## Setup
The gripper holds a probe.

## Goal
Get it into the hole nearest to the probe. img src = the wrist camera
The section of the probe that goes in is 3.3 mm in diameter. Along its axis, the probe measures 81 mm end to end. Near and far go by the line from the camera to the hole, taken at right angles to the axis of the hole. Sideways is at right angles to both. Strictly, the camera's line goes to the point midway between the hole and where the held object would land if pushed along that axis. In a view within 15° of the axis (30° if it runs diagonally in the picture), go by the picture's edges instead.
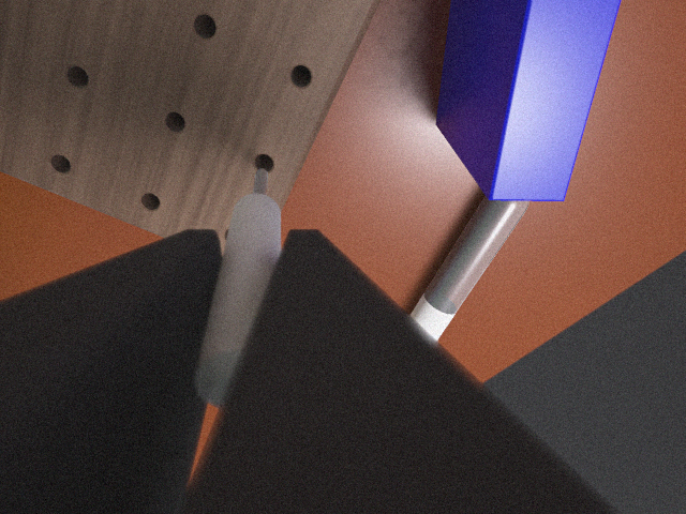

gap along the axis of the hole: 1.8 mm
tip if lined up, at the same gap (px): (262, 166)
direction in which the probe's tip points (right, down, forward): [-0.10, -0.51, 0.85]
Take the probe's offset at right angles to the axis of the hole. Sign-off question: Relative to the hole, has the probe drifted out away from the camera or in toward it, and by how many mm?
Out away from the camera, 0.7 mm
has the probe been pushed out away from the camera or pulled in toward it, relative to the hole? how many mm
pushed out away from the camera, 0.7 mm
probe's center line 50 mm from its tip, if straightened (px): (222, 263)
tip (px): (262, 168)
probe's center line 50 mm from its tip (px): (251, 263)
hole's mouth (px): (263, 163)
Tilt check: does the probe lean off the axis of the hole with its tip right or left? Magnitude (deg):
left, 5.2 degrees
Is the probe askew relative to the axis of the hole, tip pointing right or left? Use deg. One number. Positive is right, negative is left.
-5.2
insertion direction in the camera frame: [0.00, -0.52, 0.86]
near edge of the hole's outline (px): (267, 155)
